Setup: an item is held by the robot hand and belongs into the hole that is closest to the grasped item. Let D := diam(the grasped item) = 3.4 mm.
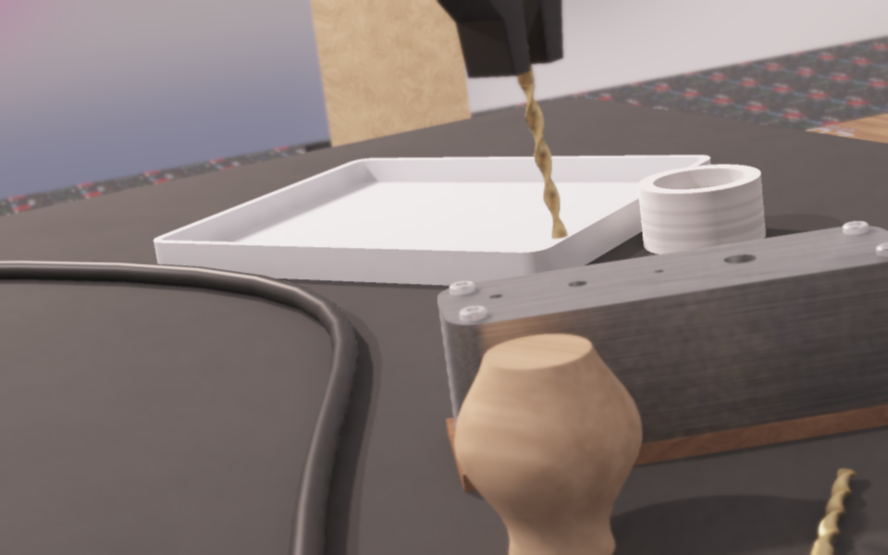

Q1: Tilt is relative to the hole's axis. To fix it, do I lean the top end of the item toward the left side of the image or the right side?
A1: Right side
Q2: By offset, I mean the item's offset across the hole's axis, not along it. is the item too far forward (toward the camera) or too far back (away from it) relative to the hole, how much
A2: too far forward, 5.3 mm
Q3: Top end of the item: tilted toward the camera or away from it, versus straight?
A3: Toward
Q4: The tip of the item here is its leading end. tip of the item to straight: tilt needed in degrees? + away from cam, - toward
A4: -11°
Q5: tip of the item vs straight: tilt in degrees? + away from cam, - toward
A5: +11°
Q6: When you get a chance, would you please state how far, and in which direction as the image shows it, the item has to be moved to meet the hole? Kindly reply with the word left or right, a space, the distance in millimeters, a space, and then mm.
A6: right 2.5 mm
